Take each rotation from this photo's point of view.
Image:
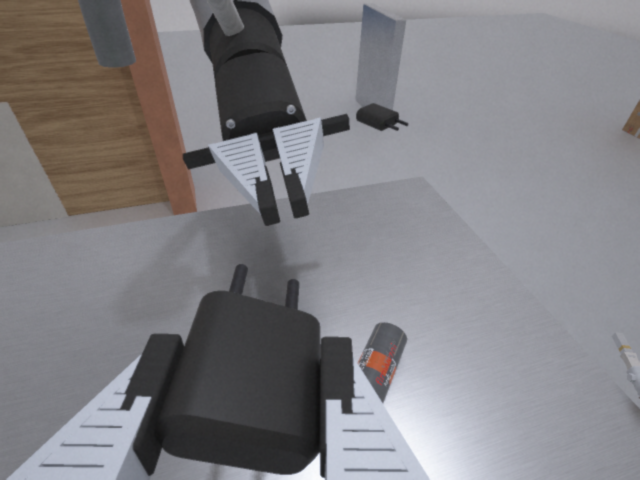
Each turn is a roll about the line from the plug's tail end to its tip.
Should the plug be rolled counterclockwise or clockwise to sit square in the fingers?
counterclockwise
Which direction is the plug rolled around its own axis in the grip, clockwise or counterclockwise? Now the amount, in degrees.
clockwise, 20 degrees
